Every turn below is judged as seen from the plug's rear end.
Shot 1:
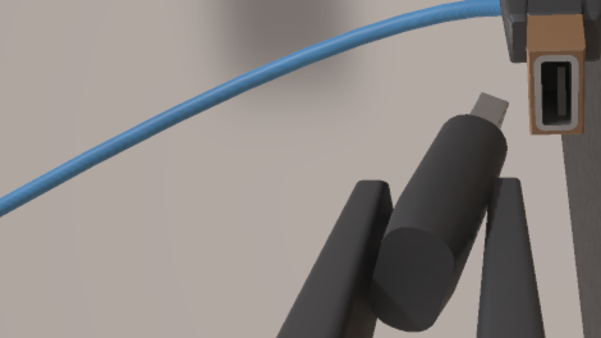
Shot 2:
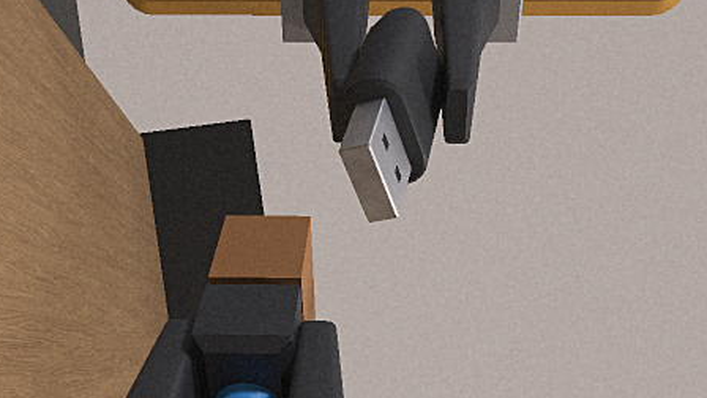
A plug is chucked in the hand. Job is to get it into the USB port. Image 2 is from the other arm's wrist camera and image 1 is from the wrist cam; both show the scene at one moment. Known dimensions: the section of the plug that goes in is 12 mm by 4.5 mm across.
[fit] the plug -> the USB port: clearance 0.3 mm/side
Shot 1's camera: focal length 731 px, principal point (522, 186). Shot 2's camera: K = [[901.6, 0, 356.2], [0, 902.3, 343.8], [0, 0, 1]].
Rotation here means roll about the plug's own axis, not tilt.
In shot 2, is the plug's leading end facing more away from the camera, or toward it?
toward

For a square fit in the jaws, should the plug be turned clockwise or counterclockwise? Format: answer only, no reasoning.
counterclockwise

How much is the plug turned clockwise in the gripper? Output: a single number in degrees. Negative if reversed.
20
